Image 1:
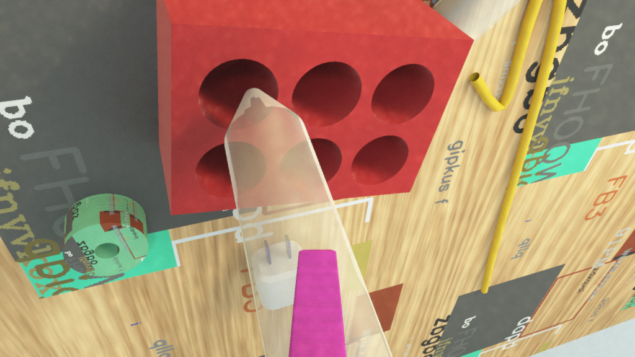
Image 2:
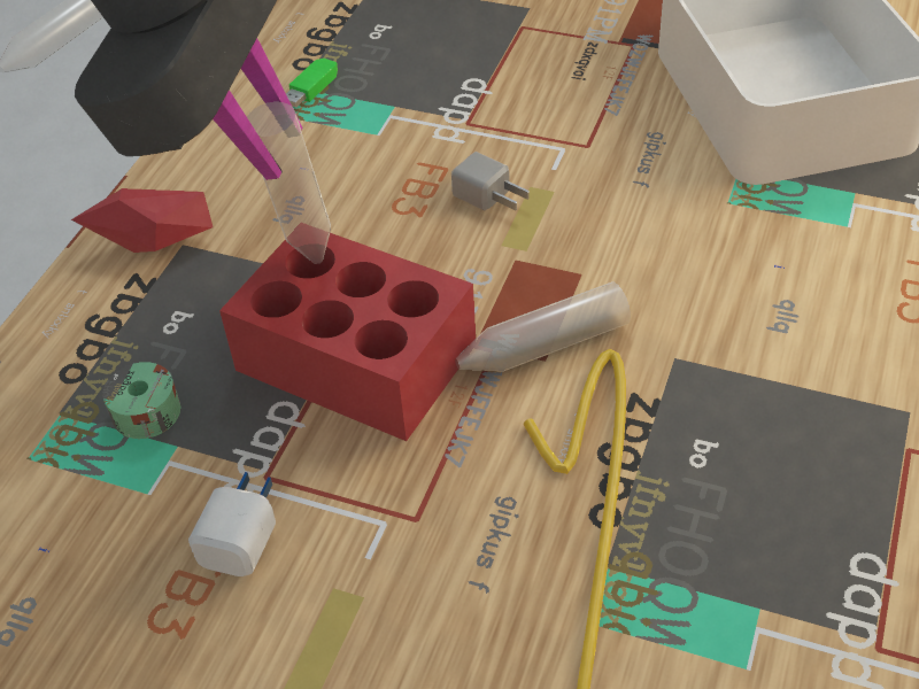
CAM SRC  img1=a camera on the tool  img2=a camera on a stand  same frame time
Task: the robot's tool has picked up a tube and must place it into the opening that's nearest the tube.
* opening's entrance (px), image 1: (239, 96)
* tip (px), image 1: (253, 95)
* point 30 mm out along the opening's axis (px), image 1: (261, 147)
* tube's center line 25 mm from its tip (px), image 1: (267, 143)
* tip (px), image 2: (317, 259)
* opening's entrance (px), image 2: (310, 260)
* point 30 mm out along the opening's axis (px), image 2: (302, 220)
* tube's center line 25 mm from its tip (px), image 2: (306, 228)
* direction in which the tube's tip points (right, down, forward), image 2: [0.14, 0.63, 0.76]
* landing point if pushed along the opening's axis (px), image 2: (317, 262)
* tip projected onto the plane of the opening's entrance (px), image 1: (252, 93)
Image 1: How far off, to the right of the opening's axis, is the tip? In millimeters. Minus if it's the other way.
4
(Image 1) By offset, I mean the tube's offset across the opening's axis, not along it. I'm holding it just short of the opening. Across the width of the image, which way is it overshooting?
To the right.
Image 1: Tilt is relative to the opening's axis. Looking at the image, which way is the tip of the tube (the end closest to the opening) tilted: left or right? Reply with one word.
right
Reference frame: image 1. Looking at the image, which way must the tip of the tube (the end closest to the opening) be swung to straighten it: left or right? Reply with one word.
left
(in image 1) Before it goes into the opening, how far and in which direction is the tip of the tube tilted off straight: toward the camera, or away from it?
3° toward the camera
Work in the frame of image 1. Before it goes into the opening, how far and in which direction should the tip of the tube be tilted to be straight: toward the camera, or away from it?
3° away from the camera
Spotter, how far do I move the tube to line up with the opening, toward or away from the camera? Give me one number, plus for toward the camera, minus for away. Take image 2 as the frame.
-2 mm
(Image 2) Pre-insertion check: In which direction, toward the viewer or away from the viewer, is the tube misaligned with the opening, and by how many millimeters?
Toward the viewer, 2 mm
